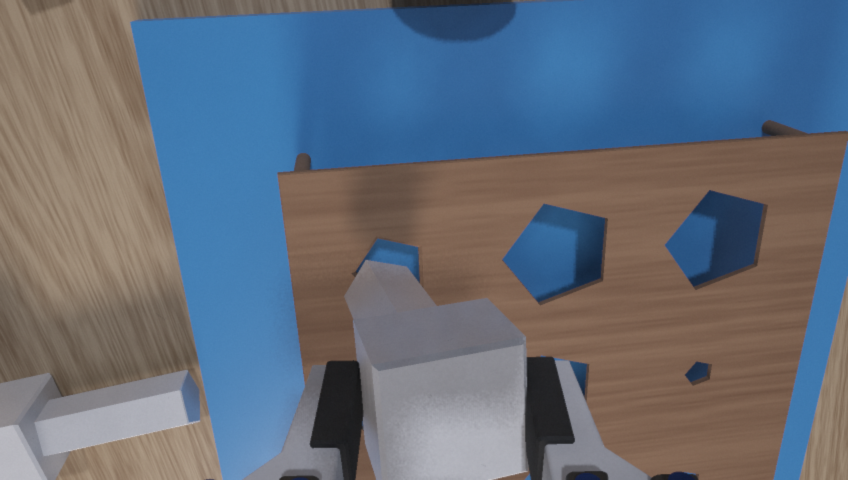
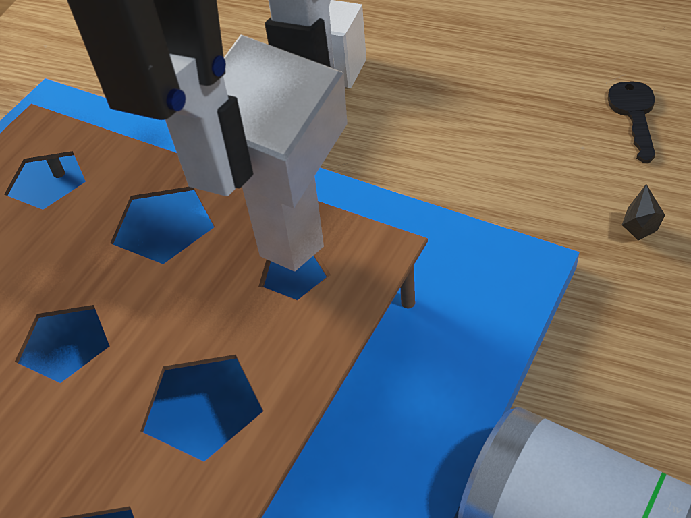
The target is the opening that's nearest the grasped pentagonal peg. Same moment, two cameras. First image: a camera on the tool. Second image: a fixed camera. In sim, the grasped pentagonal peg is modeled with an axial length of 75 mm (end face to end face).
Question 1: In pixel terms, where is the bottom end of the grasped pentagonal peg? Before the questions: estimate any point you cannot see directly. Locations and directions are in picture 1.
(379, 290)
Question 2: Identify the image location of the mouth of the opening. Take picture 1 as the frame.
(391, 269)
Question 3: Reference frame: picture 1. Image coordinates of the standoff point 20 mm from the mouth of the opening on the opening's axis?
(396, 300)
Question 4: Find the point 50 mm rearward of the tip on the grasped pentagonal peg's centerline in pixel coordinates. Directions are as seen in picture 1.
(422, 365)
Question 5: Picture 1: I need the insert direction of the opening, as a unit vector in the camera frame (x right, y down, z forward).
[-0.13, -0.37, 0.92]
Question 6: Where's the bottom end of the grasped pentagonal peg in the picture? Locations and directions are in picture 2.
(290, 243)
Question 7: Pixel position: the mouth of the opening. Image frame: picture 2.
(293, 271)
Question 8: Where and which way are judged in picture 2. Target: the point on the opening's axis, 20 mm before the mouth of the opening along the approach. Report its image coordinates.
(285, 231)
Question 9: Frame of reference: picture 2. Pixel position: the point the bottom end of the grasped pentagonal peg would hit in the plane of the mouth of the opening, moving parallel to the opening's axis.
(294, 260)
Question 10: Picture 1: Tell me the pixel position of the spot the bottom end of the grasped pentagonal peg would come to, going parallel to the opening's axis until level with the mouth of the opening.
(377, 277)
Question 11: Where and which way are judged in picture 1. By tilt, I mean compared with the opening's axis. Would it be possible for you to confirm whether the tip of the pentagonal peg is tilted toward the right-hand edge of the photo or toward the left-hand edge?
It is tilted toward the left-hand edge.
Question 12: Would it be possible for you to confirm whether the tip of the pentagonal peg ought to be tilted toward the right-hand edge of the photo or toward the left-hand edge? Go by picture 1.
It ought to be tilted toward the right-hand edge.
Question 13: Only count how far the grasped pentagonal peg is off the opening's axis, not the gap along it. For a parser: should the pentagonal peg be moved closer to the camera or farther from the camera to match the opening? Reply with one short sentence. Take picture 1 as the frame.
It should be moved closer to the camera.
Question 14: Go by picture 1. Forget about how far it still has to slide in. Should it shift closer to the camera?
Yes
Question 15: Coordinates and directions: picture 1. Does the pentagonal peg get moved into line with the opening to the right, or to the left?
right
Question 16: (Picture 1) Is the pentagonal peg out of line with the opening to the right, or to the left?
left
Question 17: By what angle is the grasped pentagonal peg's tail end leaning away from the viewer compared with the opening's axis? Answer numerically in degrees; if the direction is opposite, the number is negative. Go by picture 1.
-6
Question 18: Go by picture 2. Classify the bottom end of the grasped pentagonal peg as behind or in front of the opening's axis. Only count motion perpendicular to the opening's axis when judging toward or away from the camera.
Behind
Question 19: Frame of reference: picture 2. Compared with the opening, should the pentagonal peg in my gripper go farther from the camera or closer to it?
It should go closer to the camera.
